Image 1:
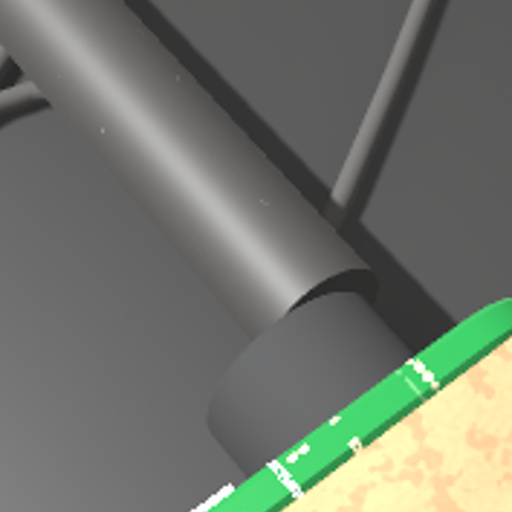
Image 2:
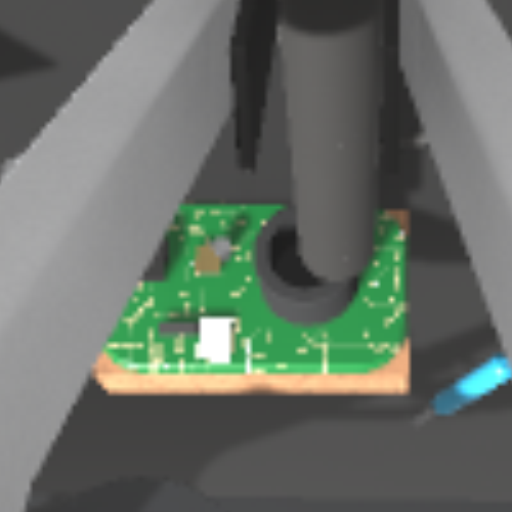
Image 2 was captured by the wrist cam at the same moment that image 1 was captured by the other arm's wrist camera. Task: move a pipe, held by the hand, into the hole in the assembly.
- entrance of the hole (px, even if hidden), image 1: (289,364)
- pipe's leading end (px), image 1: (323,320)
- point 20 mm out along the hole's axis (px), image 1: (189,250)
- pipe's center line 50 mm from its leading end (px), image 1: (102,69)
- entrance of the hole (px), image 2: (306,251)
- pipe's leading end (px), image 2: (336,245)
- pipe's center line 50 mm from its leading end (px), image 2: (334,139)
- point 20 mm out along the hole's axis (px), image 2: (300,217)
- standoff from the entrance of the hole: 2.4 mm
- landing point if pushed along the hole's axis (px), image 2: (337,248)
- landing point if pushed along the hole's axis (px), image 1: (336,334)
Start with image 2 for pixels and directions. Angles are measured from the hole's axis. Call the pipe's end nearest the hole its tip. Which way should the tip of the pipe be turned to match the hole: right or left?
Right
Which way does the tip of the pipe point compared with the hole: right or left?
Left
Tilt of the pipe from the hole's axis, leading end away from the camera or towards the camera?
towards
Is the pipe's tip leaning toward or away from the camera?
It's leaning toward the camera.
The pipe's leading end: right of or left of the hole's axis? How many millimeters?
right, 6.7 mm
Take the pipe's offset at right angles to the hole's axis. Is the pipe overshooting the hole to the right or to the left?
right
